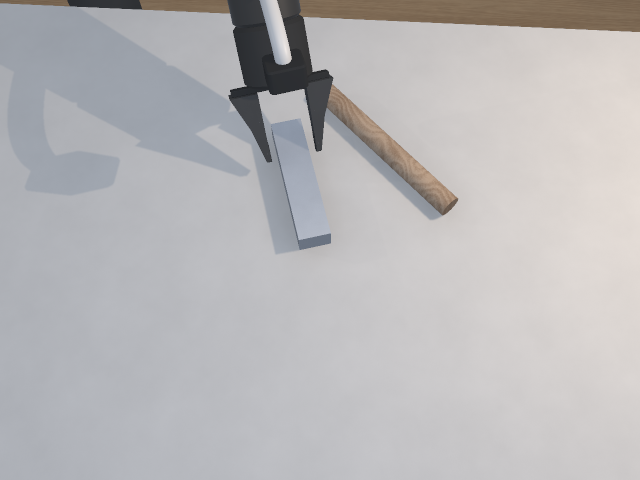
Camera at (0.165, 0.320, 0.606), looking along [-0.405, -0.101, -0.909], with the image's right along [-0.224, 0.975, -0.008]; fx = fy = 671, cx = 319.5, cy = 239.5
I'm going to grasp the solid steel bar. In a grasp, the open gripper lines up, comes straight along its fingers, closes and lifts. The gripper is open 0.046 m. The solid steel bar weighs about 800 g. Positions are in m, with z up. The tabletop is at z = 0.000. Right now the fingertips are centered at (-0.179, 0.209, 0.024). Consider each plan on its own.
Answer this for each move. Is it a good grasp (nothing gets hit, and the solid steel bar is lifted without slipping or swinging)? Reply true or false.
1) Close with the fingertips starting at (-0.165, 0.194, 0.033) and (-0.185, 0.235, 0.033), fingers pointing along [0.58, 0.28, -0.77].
false
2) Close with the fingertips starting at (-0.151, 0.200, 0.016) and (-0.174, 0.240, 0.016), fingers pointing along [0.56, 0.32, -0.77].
true
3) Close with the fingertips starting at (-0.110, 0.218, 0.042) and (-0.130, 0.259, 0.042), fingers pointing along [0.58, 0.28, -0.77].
false
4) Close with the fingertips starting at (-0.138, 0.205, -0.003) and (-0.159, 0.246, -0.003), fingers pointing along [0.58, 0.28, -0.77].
false
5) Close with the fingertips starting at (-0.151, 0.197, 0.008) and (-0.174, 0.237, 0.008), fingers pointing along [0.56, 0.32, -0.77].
true
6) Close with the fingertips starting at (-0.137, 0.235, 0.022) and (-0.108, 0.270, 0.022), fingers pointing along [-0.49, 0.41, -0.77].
false
